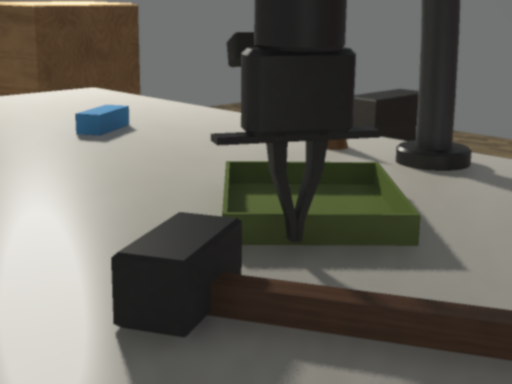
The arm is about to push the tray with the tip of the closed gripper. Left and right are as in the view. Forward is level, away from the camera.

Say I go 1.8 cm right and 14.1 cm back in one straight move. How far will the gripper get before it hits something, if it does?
About 11.4 cm
